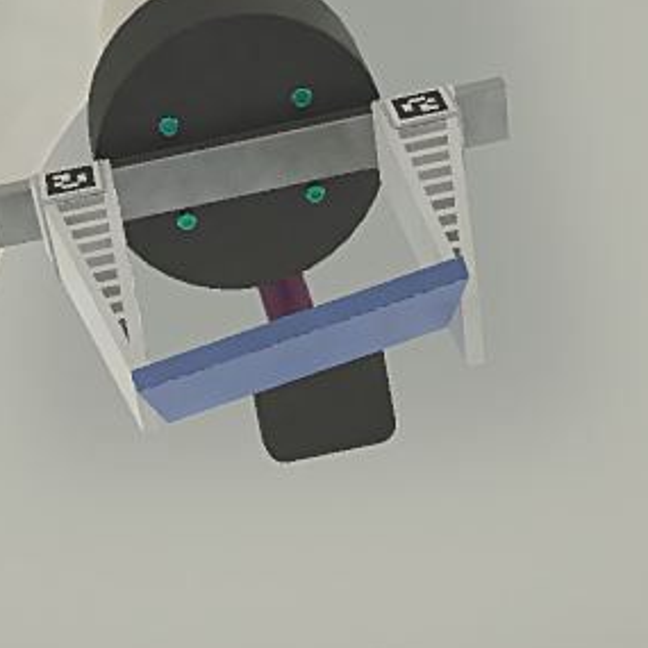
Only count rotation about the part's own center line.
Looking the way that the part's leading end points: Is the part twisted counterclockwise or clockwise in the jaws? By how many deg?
Clockwise, 6.9°
